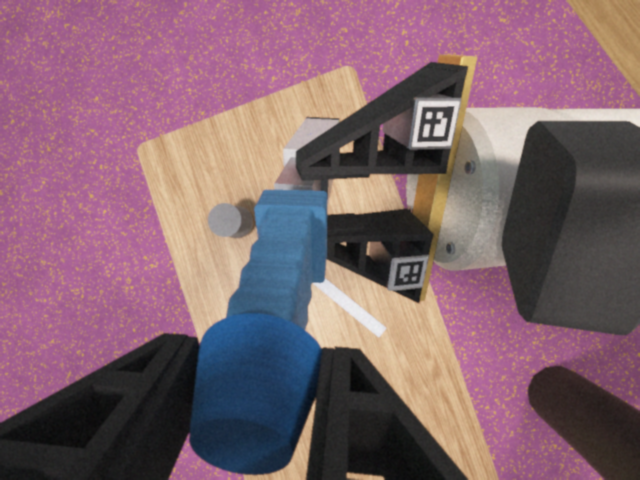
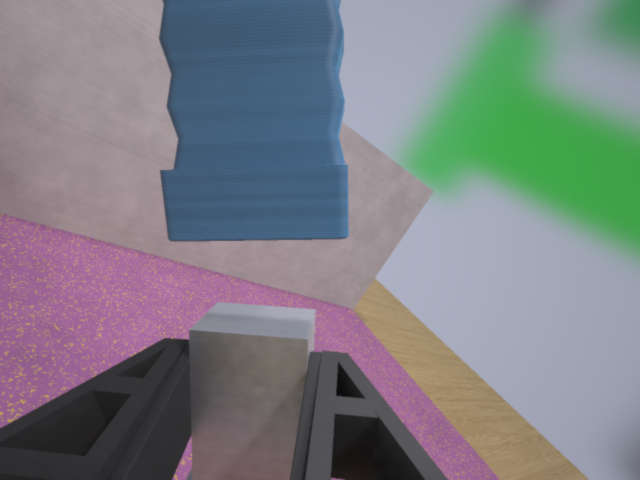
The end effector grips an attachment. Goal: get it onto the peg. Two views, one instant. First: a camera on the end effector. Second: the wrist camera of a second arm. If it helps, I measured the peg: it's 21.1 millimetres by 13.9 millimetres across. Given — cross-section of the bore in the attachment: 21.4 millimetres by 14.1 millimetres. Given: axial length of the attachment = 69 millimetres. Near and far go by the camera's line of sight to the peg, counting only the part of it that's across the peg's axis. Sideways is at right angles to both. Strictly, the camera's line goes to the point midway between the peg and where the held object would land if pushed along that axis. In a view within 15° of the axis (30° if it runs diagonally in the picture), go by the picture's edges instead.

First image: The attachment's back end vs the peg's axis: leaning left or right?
right
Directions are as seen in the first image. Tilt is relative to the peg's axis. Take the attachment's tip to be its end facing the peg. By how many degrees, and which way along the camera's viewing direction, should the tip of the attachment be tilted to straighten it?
3.3° away from the camera
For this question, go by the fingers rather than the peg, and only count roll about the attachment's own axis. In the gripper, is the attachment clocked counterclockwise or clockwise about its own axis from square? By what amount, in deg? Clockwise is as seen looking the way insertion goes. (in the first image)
clockwise, 0.1°
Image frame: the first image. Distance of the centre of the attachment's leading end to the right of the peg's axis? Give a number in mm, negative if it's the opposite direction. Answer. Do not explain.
2.8
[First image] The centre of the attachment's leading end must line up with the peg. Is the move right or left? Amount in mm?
left, 2.8 mm
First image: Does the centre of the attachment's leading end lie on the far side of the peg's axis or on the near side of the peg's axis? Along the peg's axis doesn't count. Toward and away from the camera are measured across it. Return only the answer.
near side
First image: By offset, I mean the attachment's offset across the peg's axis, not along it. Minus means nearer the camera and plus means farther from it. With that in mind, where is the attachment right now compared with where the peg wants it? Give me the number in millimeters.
-3.8 mm
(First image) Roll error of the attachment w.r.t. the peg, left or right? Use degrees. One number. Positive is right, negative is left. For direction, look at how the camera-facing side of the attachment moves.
-1.2
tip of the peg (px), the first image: [293, 211]
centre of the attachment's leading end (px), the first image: [296, 228]
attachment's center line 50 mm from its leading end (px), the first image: [264, 355]
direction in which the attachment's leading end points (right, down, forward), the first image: [0.07, -0.54, 0.84]
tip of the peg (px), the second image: [257, 318]
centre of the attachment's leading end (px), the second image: [268, 228]
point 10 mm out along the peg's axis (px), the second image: [258, 268]
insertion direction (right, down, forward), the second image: [-0.04, 0.98, 0.18]
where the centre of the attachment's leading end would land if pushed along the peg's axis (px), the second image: [267, 328]
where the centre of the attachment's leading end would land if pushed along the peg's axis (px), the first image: [304, 205]
